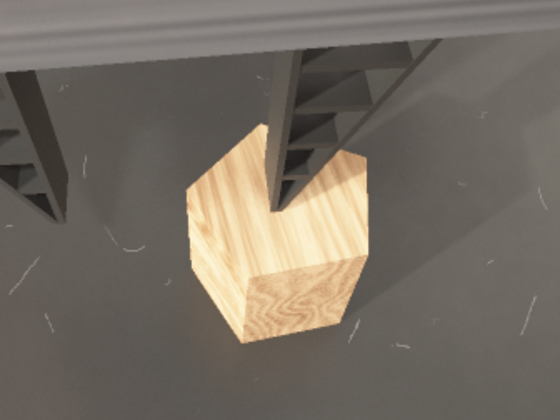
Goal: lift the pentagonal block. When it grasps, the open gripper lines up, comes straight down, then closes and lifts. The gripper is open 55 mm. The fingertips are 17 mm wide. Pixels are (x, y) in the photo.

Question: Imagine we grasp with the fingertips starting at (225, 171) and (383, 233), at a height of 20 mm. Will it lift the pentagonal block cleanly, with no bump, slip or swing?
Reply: Yes.
